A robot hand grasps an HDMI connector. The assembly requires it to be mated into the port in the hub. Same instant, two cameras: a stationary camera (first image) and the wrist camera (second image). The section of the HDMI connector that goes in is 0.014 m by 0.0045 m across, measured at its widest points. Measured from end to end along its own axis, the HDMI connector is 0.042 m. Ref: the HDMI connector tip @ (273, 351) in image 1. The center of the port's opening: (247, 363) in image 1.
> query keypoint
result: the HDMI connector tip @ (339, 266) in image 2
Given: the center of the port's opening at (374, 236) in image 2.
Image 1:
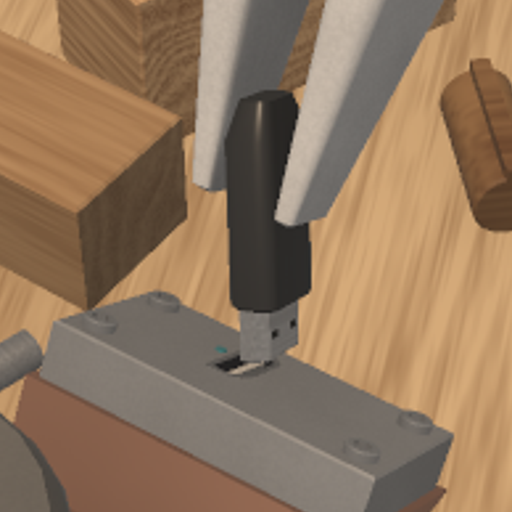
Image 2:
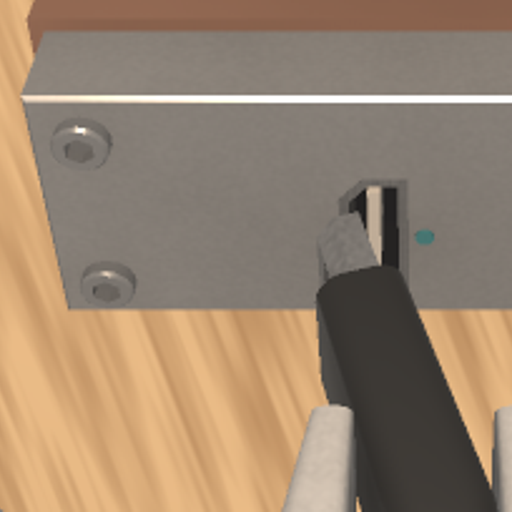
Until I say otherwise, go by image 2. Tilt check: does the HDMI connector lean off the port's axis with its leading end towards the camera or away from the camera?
Away

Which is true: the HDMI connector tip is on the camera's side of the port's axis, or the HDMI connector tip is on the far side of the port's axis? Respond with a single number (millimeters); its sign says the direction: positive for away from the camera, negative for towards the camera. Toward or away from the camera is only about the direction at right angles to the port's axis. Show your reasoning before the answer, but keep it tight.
Image 2: leading end at (339, 266), port at (374, 236)
Image 1: leading end at (273, 351), port at (247, 363)
Let g be the gap along the axis, d the offset away from image 2's camera, and s the offset to the right in image 2
s ≈ -3.5 mm
In image 2 it looks 3.3 mm out along the axis: 0.74 g + 0.68 d + 0.01 s = 3.3
In image 1 it looks 3.1 mm out along the axis: 0.94 g + 0.31 d + 0.16 s = 3.1
Solving: g = 3.6 mm, d = 1.0 mm
Answer: 1.0

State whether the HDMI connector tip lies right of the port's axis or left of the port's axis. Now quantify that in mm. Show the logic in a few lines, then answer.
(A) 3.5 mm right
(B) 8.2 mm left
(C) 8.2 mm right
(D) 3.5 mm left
Leading end at (339, 266), port at (374, 236)
Gap along the axis ≈ 3.6 mm
Pushed straight in, it lands at (341, 240)
Its miss has a component of 32.6 px left
Scale that way ≈ 9.32 px/mm
Offset = 32.6 / 9.32 = 3.5 mm
Answer: D

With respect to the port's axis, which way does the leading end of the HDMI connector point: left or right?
Left
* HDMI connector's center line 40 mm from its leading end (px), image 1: (266, 111)
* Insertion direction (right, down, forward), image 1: [-0.27, 0.87, 0.41]
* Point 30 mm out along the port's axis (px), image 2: (363, 492)
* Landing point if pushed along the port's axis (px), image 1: (266, 371)

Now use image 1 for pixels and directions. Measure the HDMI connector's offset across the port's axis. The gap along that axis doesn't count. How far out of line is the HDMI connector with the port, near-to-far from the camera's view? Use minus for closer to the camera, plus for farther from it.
-0.8 mm

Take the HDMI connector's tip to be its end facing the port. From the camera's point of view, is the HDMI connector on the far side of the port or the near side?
The near side

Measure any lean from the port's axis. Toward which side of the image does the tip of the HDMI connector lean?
Right

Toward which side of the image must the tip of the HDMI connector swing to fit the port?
Left
